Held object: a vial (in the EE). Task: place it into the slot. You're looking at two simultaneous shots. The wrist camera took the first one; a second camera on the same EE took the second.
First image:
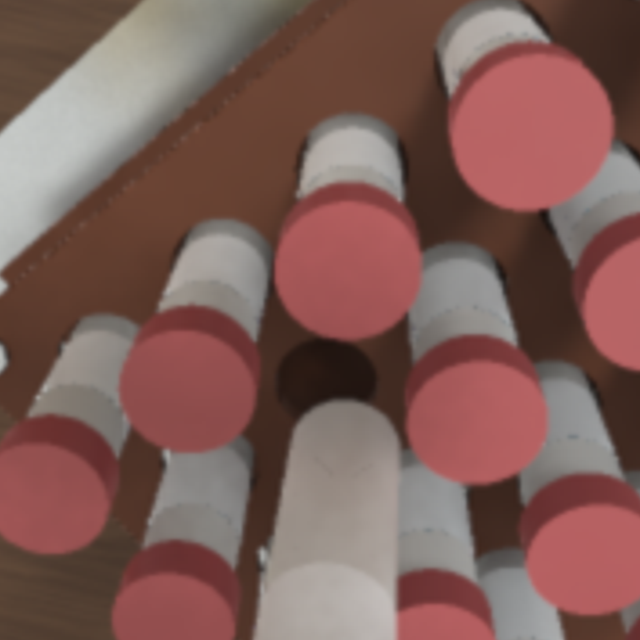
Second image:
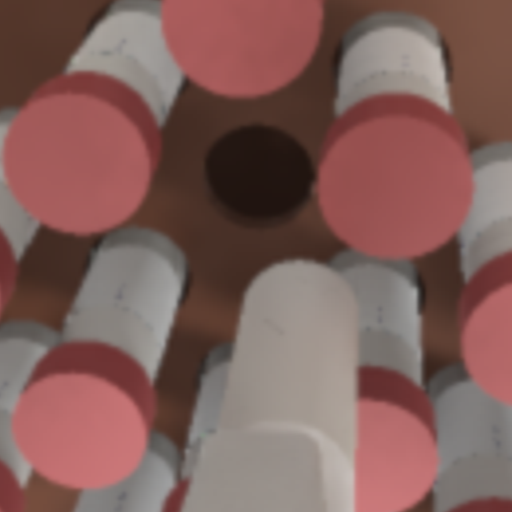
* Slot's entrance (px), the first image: (326, 384)
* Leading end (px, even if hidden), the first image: (345, 444)
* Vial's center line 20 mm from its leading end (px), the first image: (336, 534)
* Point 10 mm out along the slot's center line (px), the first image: (324, 415)
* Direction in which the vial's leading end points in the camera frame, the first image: [0.12, -0.45, 0.88]
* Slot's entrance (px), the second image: (258, 178)
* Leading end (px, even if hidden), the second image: (300, 309)
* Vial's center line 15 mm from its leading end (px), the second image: (293, 374)
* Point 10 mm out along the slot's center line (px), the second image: (251, 208)
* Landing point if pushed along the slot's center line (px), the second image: (313, 199)
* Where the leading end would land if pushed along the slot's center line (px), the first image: (348, 339)
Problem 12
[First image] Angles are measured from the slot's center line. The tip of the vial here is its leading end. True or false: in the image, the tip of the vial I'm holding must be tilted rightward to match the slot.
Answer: False
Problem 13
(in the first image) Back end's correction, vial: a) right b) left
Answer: a
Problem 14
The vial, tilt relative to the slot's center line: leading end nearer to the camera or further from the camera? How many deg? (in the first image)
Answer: 0 degrees
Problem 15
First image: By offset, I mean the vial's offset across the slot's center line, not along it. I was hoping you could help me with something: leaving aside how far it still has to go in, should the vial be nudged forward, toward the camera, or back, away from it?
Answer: back
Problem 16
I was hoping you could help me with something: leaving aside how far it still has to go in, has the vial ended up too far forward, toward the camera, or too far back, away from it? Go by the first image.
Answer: forward
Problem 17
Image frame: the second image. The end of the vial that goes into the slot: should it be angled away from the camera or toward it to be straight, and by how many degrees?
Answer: Toward the camera, 2°
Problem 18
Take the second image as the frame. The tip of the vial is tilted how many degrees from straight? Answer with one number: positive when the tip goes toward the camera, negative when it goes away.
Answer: -2°
